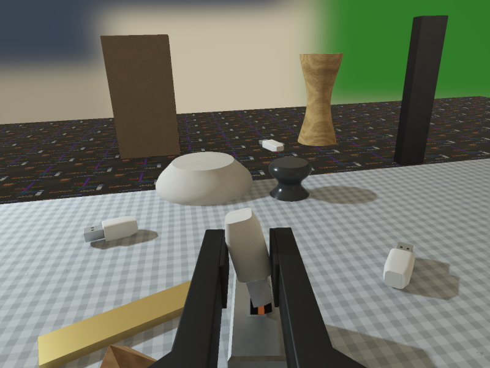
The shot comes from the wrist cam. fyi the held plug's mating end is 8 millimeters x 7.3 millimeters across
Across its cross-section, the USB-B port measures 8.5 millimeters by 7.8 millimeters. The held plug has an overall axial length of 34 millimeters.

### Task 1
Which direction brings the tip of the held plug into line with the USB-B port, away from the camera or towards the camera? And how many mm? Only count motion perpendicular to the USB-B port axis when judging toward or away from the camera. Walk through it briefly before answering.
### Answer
Leading end at (263, 298), USB-B port at (261, 306)
Gap along the axis ≈ 2.9 mm
Pushed straight in, it lands at (263, 305)
Its miss has a component of 1.0 px away from the camera
Scale that way ≈ 1.92 px/mm
Offset = 1.0 / 1.92 = 0.5 mm
So: 0.5 mm towards
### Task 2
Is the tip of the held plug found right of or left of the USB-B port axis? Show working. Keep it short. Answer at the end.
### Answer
Leading end at (263, 298), USB-B port at (261, 306)
Gap along the axis ≈ 2.9 mm
Pushed straight in, it lands at (263, 305)
Its miss has a component of 2.5 px right
Scale that way ≈ 2.75 px/mm
Offset = 2.5 / 2.75 = 0.9 mm
So: Right
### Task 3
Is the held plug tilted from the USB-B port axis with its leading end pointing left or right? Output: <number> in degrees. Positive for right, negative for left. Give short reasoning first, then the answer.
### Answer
Leading end at (263, 298)
30 mm back along its center line: (241, 225)
If it were straight, that would be at (262, 225)
The difference has a component of 21.4 px left
At about 3.01 px/mm, that's 21.4 / 3.01 = 7.1 mm
Its upper end leans asin(7.1 / 30) = 14° that way, so its leading end points right
So: 14
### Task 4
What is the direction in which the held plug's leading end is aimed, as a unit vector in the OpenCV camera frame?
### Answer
[0.26, 0.91, 0.31]
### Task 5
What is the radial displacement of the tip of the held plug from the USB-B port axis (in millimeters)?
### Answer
1.0
